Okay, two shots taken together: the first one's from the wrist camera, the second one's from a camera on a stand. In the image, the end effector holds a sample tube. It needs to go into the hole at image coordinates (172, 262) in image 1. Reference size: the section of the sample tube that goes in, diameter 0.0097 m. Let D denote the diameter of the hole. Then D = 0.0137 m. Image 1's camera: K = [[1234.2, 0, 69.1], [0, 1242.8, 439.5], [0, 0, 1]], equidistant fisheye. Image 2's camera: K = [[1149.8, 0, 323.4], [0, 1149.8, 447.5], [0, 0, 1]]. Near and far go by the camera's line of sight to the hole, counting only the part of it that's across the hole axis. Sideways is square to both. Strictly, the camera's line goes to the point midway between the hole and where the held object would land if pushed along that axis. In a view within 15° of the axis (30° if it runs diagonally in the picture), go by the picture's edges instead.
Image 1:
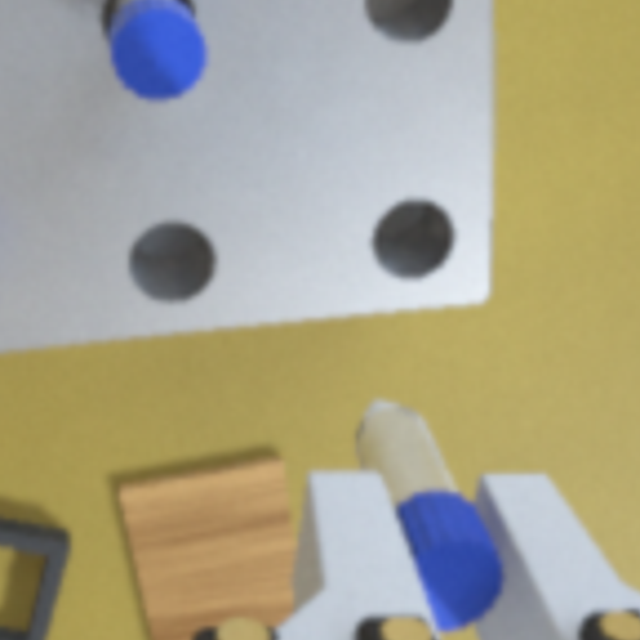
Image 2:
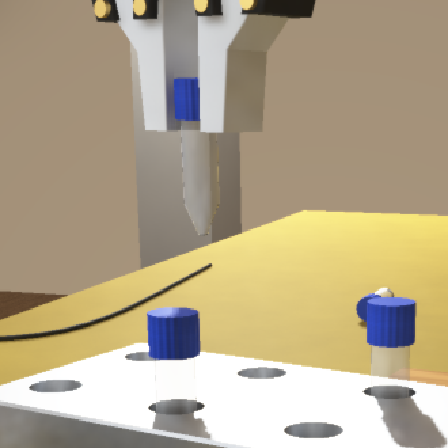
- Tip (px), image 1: (378, 408)
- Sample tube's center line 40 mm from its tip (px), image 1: (448, 581)
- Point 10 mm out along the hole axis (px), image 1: (177, 289)
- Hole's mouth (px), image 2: (261, 372)
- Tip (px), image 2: (202, 234)
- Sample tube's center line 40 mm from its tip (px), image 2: (197, 82)
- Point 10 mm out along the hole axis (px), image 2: (261, 336)
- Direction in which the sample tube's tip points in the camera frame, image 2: [0.00, 0.94, 0.35]
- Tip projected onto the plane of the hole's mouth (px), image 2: (206, 355)
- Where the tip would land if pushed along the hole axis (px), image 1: (331, 301)
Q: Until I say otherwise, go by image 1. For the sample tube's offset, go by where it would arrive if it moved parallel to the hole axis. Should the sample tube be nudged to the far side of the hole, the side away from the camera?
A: No
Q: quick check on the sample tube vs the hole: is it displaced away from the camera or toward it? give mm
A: away from the camera, 15 mm
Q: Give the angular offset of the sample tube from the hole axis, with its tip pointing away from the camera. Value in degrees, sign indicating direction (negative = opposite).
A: 2
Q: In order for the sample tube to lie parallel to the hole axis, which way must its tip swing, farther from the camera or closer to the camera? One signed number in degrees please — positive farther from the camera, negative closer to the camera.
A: -2
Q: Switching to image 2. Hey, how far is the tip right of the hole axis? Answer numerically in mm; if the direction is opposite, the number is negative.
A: -15
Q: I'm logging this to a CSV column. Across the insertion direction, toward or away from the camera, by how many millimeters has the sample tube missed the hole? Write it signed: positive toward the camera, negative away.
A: -22
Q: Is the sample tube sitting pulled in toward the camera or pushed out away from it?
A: Pushed out away from the camera, 22 mm.
